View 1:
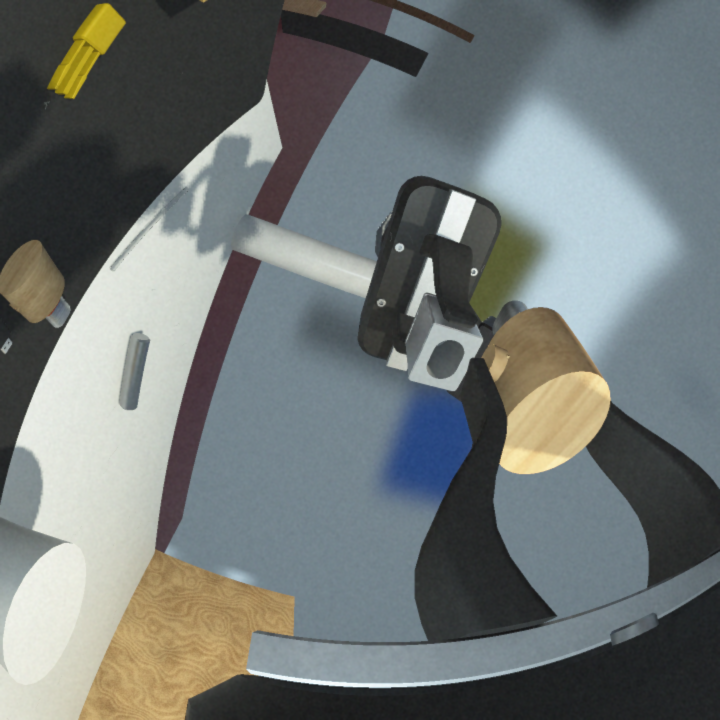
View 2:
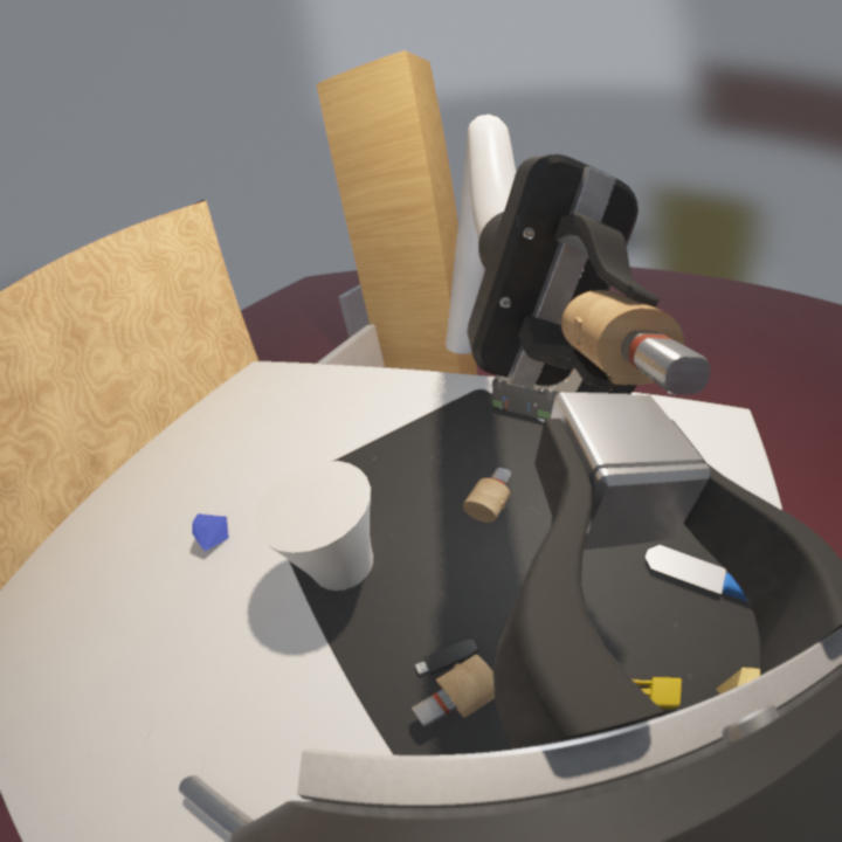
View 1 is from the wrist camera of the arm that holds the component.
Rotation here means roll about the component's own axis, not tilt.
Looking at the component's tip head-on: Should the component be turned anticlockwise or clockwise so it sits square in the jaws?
Clockwise
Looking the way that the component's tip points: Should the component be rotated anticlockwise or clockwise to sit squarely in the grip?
Anticlockwise
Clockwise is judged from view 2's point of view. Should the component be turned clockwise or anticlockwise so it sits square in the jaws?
Clockwise
